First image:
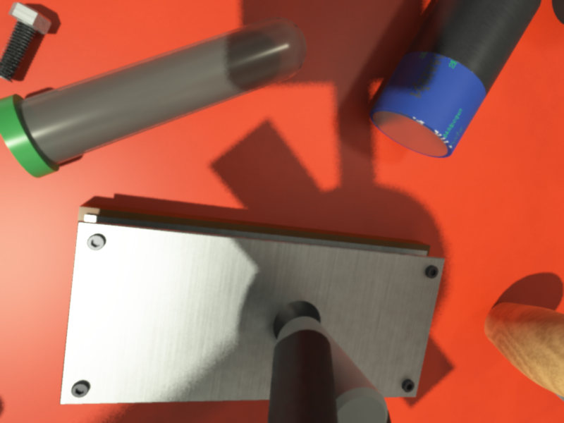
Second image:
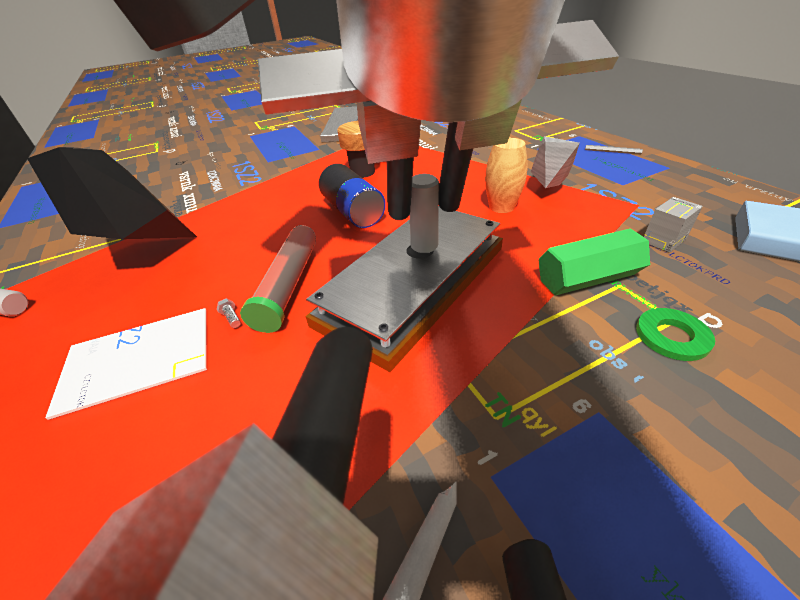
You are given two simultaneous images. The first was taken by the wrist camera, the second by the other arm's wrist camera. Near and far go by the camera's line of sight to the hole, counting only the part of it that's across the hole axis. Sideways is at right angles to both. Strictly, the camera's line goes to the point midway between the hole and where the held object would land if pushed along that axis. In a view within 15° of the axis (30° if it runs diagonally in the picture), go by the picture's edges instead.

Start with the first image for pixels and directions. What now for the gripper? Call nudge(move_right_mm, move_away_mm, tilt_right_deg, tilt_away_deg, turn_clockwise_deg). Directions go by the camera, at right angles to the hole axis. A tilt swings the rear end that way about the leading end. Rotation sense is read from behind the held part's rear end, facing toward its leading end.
nudge(2.1, -2.6, 0, 0, 0)
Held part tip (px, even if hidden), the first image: x=299, y=338
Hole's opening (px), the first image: x=297, y=324
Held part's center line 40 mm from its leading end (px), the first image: x=351, y=412
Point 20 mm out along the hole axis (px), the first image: x=318, y=352
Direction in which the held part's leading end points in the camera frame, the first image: [-0.28, -0.16, 0.95]
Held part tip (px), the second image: x=424, y=246
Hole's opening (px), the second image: x=420, y=250
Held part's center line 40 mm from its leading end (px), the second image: x=423, y=186
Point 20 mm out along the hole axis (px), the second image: x=419, y=222
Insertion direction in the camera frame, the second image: [0.07, 0.75, 0.66]
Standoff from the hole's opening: 3.8 mm
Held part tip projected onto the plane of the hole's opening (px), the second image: x=424, y=251
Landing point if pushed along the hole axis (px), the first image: x=296, y=333
